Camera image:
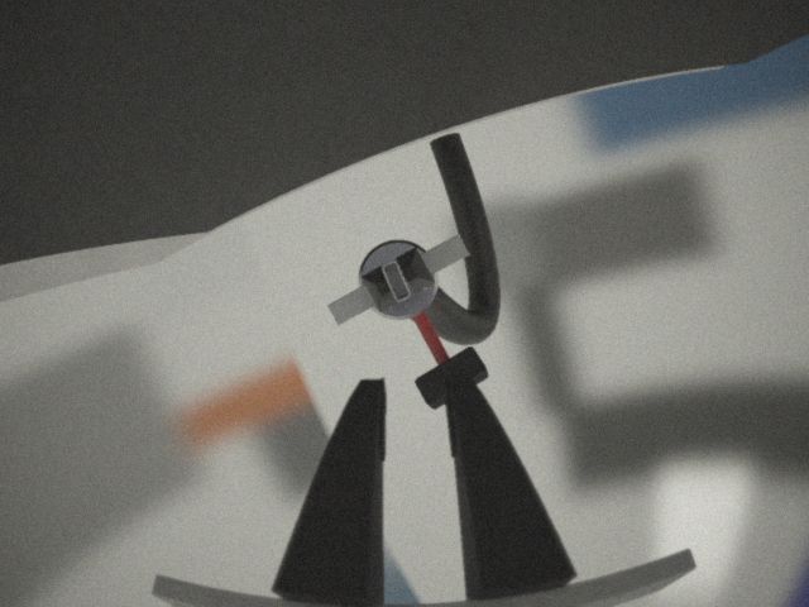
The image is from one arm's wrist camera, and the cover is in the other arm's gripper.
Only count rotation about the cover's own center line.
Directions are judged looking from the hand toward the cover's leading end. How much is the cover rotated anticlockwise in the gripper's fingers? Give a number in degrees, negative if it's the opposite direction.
5

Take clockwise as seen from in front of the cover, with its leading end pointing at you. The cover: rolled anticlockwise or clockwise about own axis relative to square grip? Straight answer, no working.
Clockwise

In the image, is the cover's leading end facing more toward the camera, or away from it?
Toward

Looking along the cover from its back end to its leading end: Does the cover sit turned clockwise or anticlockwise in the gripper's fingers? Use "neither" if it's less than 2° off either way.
Anticlockwise

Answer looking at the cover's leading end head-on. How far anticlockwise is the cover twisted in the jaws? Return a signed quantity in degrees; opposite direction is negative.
-5
